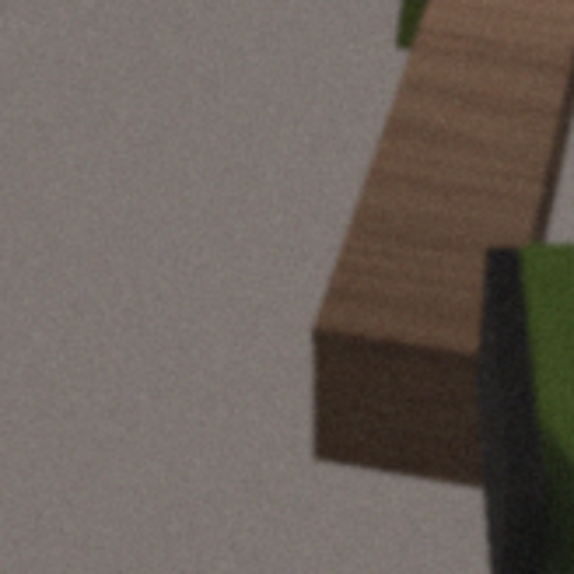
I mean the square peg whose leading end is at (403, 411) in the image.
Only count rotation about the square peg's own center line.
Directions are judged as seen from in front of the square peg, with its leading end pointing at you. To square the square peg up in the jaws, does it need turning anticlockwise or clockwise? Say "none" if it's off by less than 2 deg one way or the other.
clockwise
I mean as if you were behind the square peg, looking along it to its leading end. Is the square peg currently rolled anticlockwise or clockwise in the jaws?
clockwise
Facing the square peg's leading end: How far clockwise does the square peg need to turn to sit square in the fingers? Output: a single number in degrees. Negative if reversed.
5
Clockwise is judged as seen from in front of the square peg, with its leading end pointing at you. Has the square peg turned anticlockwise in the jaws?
yes
